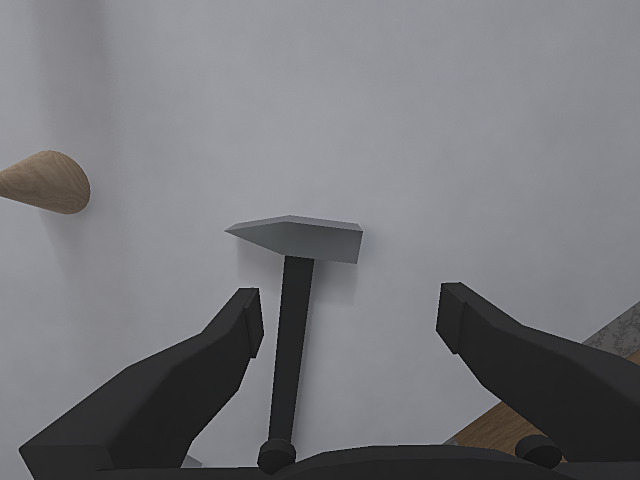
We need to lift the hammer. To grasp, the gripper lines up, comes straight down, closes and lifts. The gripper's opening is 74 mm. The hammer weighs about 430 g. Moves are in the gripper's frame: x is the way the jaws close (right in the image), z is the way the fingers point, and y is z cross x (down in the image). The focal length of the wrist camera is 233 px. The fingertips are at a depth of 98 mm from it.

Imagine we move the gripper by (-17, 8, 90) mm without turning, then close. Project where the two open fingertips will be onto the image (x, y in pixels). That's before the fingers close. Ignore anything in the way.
(270, 257) and (362, 254)

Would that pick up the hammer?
Yes

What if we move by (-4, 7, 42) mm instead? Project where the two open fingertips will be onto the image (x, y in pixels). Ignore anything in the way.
(273, 281) and (396, 277)

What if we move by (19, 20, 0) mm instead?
(308, 349) and (476, 345)

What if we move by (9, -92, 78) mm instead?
(290, 115) and (407, 110)

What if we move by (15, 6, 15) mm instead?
(301, 305) and (453, 301)
